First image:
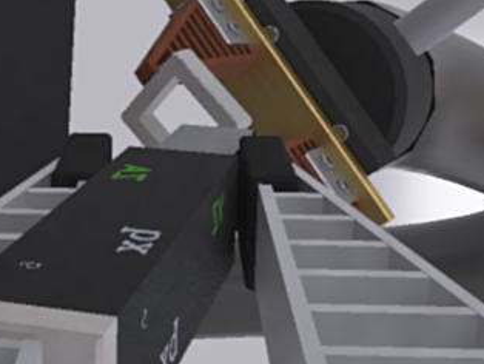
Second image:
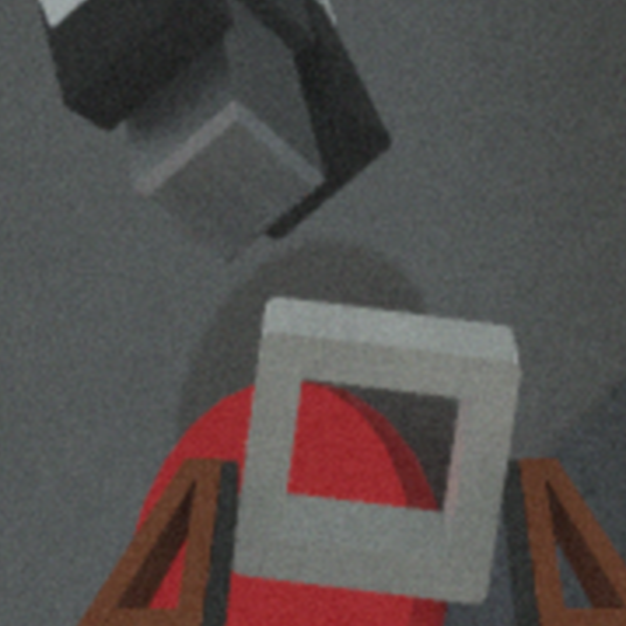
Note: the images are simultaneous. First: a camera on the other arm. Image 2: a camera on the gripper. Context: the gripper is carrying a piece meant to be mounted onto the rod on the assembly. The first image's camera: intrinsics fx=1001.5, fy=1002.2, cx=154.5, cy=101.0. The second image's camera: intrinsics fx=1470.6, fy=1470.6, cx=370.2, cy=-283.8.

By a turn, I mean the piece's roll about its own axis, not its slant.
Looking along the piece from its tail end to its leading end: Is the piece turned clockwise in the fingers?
Yes
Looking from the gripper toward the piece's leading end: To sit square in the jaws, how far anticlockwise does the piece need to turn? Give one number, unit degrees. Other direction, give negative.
8
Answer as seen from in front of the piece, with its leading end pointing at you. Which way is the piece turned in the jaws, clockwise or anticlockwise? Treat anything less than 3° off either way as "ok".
Anticlockwise
